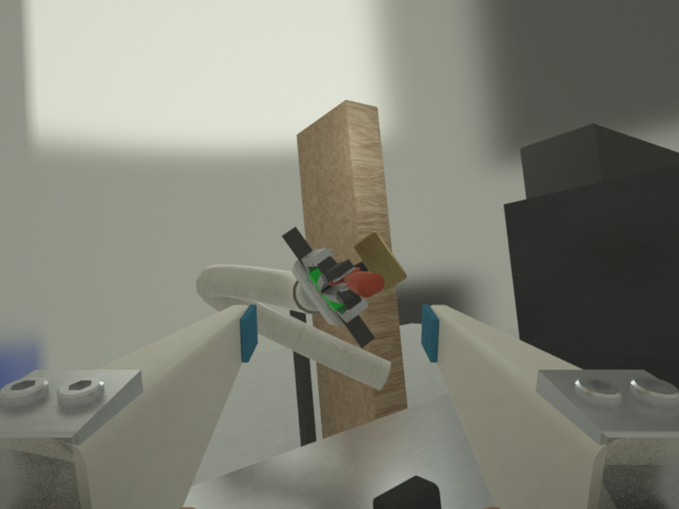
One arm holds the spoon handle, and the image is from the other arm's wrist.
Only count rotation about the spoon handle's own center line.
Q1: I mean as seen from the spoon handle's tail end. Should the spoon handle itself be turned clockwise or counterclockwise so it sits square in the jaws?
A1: Clockwise
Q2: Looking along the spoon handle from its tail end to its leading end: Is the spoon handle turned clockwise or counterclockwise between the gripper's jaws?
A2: Counterclockwise
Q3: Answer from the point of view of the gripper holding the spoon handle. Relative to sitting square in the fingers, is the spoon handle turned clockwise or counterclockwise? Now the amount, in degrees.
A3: Counterclockwise, 6.4°
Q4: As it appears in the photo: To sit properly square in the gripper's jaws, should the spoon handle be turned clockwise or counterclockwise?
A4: Counterclockwise
